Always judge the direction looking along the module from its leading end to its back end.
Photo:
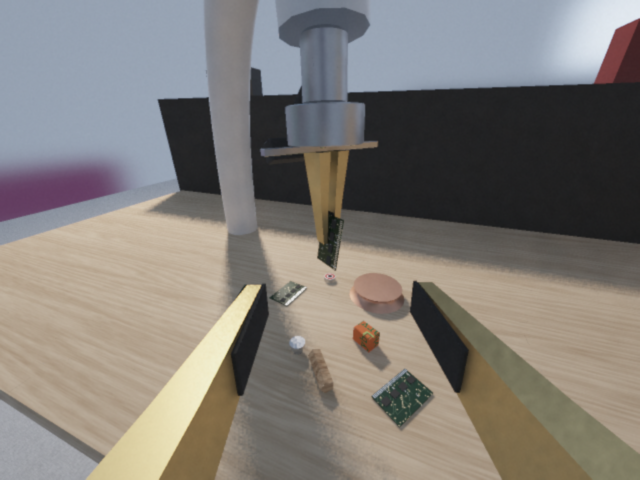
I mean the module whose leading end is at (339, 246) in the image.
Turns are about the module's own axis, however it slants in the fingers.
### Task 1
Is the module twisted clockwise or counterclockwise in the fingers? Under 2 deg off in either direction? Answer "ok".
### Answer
Clockwise
